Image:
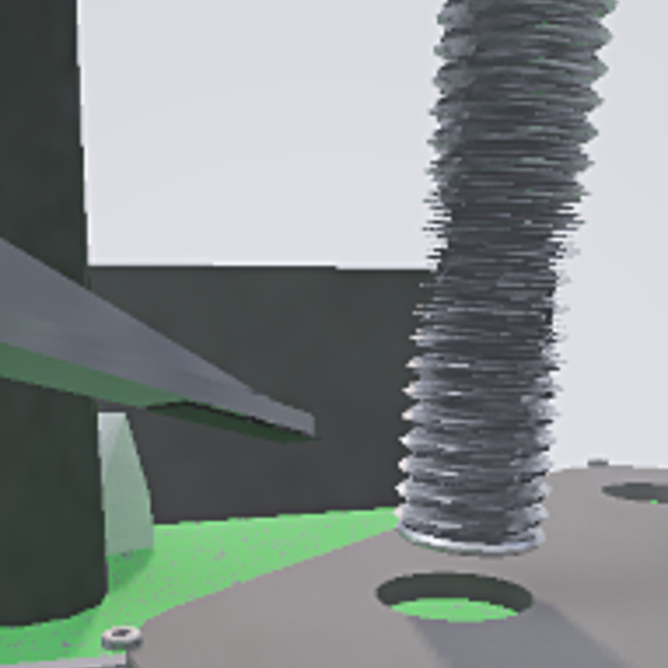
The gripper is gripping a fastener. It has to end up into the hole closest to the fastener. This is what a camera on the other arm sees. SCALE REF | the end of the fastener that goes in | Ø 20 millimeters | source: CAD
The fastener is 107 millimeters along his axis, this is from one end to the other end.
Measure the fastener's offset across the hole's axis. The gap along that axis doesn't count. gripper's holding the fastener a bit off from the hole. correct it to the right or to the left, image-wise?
to the left

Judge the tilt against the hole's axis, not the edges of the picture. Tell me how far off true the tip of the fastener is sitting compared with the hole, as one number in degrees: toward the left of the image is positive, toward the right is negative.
3°

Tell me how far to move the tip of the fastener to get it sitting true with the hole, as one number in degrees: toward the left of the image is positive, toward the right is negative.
-3°

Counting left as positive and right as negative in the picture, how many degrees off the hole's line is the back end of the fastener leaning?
-3°
